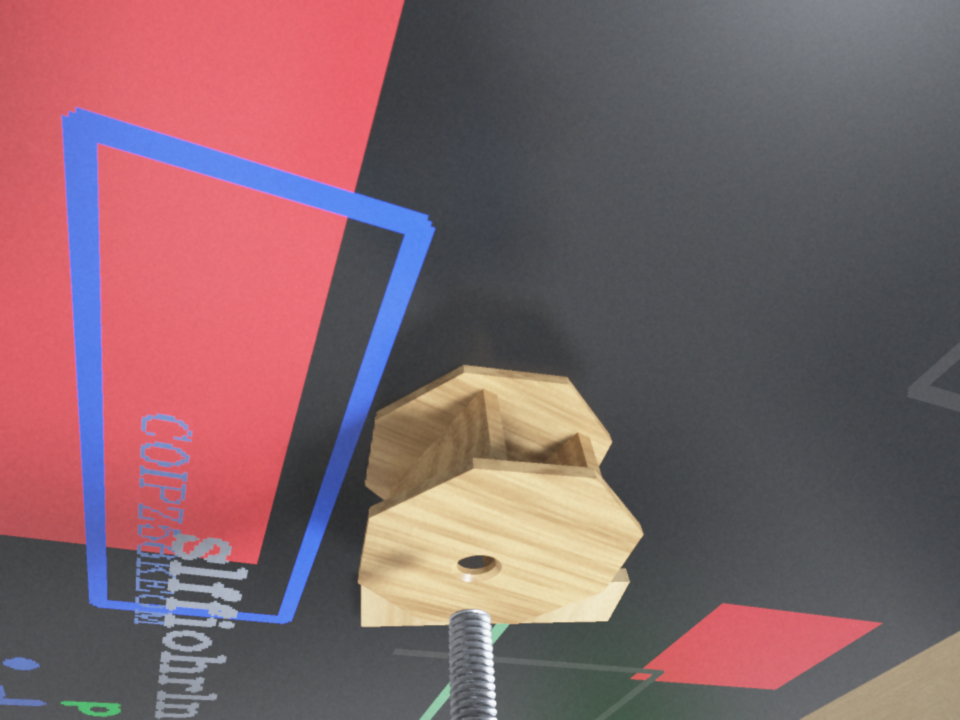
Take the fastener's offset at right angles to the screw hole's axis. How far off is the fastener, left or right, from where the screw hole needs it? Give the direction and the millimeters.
1.7 mm left
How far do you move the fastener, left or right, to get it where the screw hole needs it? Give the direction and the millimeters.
1.7 mm right
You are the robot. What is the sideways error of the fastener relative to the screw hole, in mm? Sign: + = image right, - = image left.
-1.7 mm
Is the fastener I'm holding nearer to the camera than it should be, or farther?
It's nearer than it should be.
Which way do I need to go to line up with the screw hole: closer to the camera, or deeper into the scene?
Deeper into the scene.
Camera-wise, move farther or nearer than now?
Farther
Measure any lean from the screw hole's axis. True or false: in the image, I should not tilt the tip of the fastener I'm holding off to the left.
False
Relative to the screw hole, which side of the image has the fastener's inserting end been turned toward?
Right
